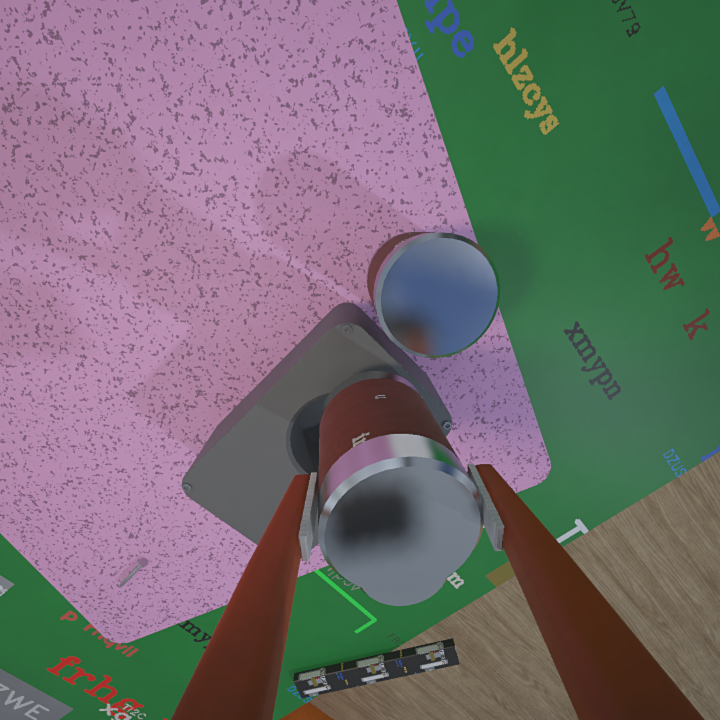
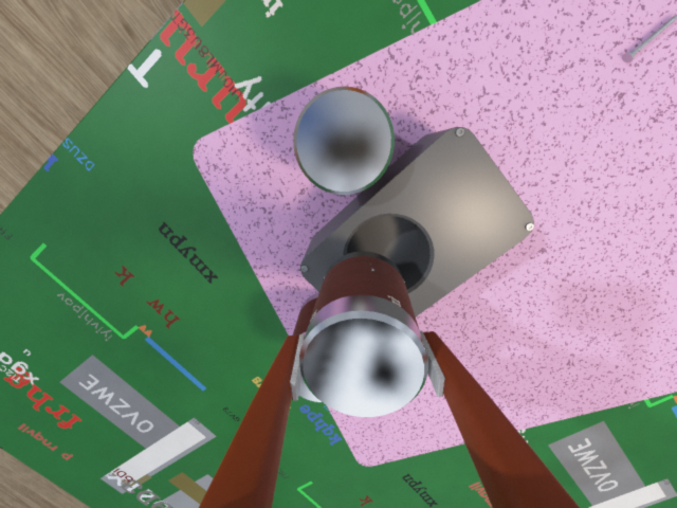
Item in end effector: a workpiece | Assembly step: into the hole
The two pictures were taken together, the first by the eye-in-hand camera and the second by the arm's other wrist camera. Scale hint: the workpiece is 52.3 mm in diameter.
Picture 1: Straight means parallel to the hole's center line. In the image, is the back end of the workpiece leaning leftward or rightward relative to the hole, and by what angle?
Rightward, 3.1°
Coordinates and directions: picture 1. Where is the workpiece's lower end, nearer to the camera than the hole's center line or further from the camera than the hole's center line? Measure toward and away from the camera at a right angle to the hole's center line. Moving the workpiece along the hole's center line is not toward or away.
Nearer
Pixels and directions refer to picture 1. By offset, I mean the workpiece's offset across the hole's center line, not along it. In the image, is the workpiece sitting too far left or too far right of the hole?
Right
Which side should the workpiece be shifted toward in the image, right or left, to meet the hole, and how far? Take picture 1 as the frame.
Left, 16.4 mm
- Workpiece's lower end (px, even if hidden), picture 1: (373, 419)
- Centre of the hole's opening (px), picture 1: (342, 443)
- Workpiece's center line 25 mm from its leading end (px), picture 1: (380, 446)
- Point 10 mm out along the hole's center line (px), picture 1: (342, 453)
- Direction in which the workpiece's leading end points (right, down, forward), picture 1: [-0.09, -0.33, 0.94]
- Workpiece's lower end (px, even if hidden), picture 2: (363, 288)
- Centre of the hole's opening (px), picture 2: (388, 258)
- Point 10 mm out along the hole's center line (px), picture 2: (390, 263)
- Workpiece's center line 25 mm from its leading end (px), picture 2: (363, 308)
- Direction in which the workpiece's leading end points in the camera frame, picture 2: [0.09, -0.32, 0.94]
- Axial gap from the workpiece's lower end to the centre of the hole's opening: 8.9 mm
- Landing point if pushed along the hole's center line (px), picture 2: (362, 282)
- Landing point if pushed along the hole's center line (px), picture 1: (372, 411)
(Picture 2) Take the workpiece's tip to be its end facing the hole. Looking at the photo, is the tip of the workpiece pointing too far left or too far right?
It's pointing too far right.
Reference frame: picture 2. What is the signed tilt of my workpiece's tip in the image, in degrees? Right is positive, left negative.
3.0°
